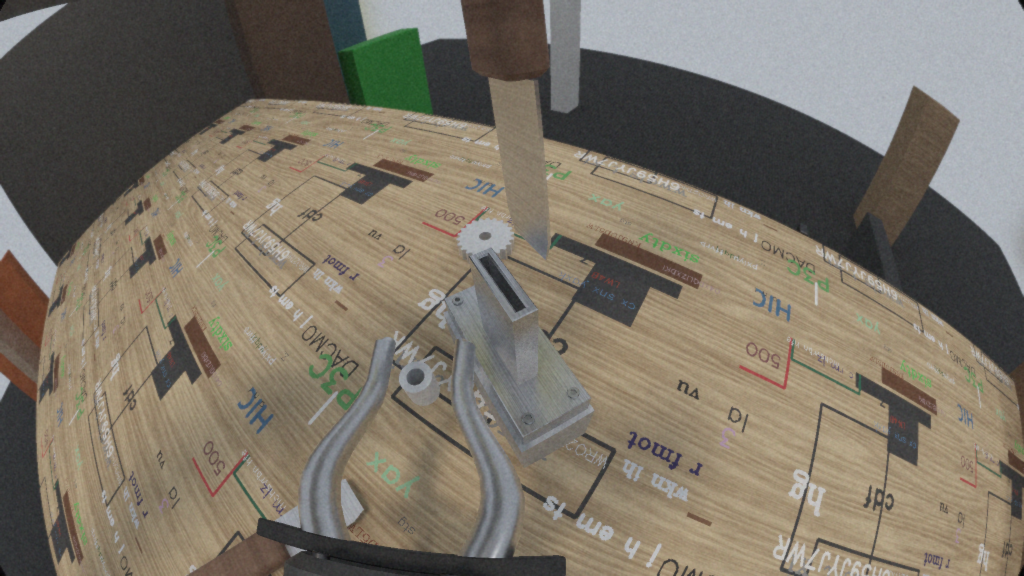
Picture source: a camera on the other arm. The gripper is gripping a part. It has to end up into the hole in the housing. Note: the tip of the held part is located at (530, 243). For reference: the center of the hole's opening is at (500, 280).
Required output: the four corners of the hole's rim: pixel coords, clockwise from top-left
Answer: (478, 257), (487, 254), (525, 306), (516, 310)
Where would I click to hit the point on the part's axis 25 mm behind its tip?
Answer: (522, 172)
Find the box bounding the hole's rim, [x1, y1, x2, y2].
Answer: [478, 254, 525, 310]
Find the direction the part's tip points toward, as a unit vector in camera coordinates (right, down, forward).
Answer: [0.12, 0.71, 0.69]
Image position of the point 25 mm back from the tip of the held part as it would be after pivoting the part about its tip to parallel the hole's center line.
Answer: (528, 176)
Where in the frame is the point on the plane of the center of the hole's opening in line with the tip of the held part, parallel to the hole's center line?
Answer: (530, 267)
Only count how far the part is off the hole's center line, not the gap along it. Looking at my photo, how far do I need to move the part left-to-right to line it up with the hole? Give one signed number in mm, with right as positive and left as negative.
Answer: -10.2 mm
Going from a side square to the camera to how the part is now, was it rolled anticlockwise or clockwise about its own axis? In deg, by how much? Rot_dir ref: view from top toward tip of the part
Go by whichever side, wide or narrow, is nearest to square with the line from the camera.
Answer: 26.2° anticlockwise
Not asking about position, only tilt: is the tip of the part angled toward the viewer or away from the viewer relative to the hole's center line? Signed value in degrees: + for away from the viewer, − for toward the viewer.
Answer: -6.2
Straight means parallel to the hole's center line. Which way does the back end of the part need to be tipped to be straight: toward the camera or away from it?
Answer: The back end needs to be tipped toward the camera.
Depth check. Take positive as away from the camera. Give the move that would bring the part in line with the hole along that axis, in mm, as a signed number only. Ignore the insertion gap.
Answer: -4.8
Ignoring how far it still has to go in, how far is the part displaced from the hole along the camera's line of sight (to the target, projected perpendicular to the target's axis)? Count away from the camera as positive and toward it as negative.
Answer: +4.8 mm
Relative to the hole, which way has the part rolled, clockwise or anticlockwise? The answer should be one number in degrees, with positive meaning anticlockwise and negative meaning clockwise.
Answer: -0.4
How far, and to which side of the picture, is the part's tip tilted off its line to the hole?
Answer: 3.5° to the right
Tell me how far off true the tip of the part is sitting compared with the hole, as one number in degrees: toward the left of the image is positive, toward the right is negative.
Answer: -3.5°
